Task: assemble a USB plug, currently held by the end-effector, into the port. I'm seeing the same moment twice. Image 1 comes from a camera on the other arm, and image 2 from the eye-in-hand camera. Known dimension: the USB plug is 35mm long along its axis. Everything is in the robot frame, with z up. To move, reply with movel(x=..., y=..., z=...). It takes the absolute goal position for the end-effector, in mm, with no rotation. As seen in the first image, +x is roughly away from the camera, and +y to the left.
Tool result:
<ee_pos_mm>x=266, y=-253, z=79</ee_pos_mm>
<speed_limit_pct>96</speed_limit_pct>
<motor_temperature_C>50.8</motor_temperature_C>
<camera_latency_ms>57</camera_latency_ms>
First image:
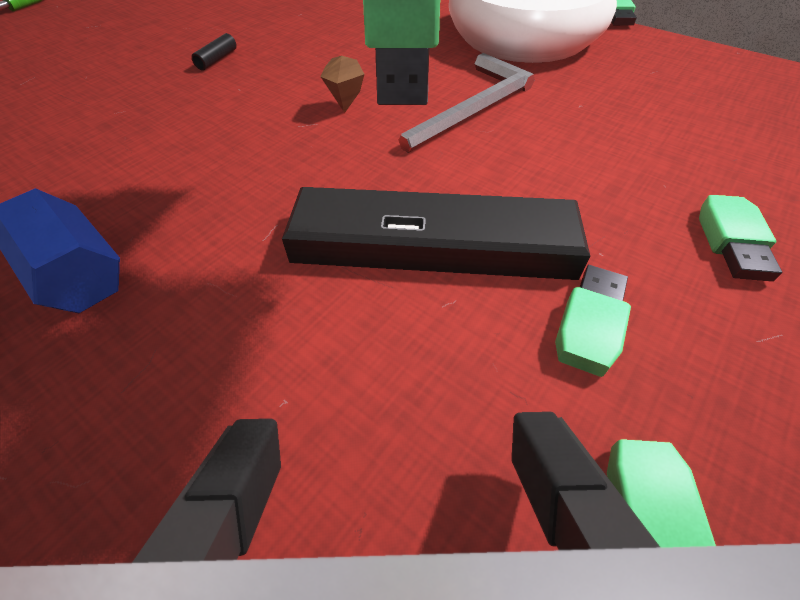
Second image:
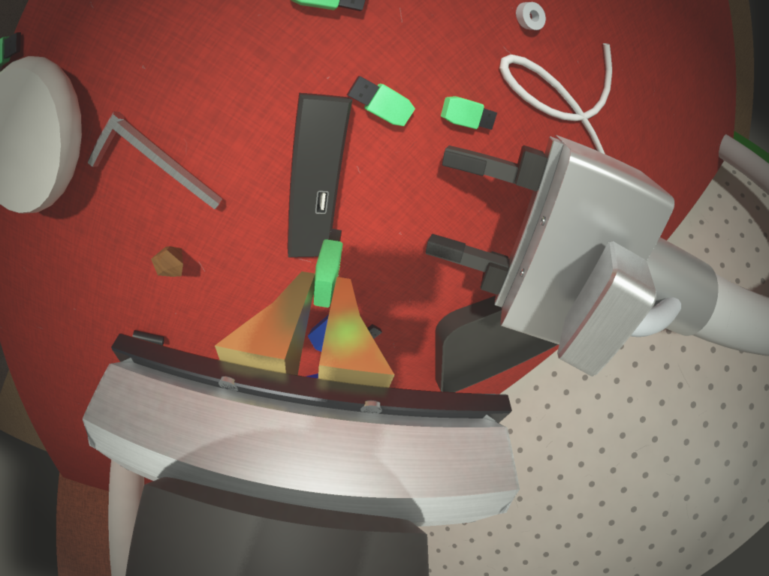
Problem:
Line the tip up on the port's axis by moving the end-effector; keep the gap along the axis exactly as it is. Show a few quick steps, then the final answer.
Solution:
Now at x=266, y=-253, z=79
Move by x=1, y=0, z=0
x: 266 + 1 = 267
y: -253 + 0 = -253
z: 79 + 0 = 79
=> movel(x=267, y=-253, z=79)
